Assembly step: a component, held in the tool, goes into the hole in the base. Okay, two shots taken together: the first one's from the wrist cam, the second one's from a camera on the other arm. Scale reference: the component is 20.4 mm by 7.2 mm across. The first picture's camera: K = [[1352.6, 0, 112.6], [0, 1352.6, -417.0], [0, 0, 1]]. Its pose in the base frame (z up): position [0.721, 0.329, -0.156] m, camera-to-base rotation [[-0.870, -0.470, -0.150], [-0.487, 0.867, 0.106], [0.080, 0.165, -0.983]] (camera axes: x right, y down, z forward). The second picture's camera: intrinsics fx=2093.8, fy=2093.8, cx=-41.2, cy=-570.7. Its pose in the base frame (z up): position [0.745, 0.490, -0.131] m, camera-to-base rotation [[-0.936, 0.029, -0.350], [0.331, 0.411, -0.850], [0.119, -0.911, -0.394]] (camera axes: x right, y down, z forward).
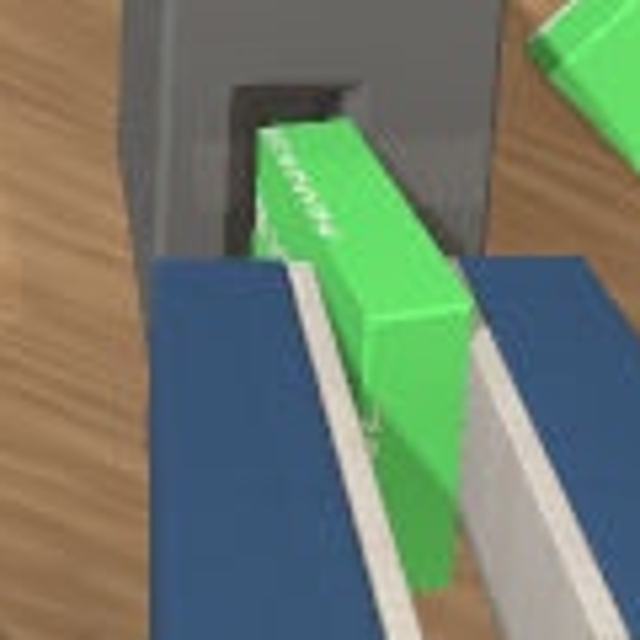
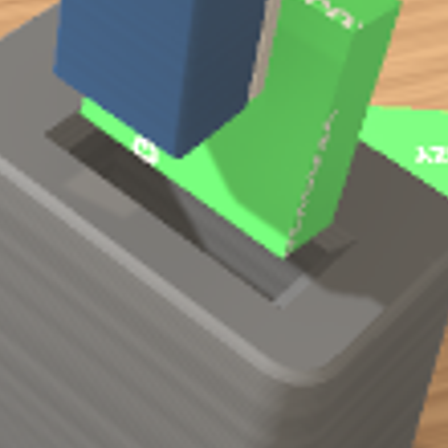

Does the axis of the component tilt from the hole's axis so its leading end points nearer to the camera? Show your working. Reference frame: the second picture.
Leading end at (202, 170)
10 mm back along its center line: (233, 66)
If it were straight, that would be at (223, 72)
The difference has a component of 9.2 px further from the camera
At about 8.16 px/mm, that's 9.2 / 8.16 = 1.1 mm
Its tail end leans asin(1.1 / 10) = 6° that way, so its leading end points nearer to the camera
Answer: yes
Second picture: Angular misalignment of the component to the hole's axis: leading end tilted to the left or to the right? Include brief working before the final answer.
Leading end at (202, 170)
10 mm back along its center line: (233, 66)
If it were straight, that would be at (223, 72)
The difference has a component of 8.5 px to the right
At about 12.88 px/mm, that's 8.5 / 12.88 = 0.7 mm
Its tail end leans asin(0.7 / 10) = 4° that way, so its leading end points to the left
Answer: left
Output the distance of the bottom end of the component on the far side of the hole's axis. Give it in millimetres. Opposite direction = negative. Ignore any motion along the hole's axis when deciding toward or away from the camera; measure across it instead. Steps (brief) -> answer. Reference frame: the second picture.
The second picture: leading end at (202, 170), hole at (198, 185)
The first picture: leading end at (296, 241), hole at (293, 225)
Let g be the gap along the axis, d the offset away from the second picture's camera, and s the offset to the right in the second picture
s ≈ 0.1 mm
In the second picture it looks 1.2 mm out along the axis: 0.75 g + 0.66 d = 1.2
In the first picture it looks -0.2 mm across the axis (right is positive): 0.99 d + 0.15 s = -0.2
Solving: g = 1.8 mm, d = -0.2 mm
Answer: -0.2
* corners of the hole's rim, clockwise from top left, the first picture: (250, 102), (349, 101), (334, 342), (238, 345)
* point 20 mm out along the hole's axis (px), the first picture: (359, 421)
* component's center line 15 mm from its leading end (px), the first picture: (372, 385)
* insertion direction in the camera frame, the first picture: [-0.08, -0.17, 0.98]
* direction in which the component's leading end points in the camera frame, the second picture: [-0.21, 0.93, 0.30]
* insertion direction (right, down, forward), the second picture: [-0.12, 0.91, 0.39]
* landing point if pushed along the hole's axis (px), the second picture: (198, 187)
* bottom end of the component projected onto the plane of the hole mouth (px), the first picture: (291, 226)
